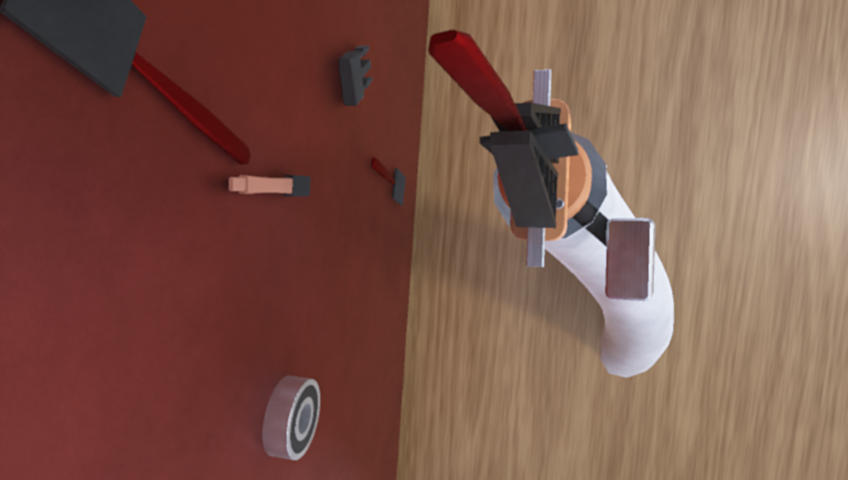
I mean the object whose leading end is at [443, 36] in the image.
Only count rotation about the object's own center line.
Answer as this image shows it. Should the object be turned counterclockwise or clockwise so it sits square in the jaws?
clockwise

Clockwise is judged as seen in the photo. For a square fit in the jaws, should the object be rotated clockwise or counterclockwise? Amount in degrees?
clockwise, 7 deg

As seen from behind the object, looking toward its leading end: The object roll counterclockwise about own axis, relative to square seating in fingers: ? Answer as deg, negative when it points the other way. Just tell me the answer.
-7
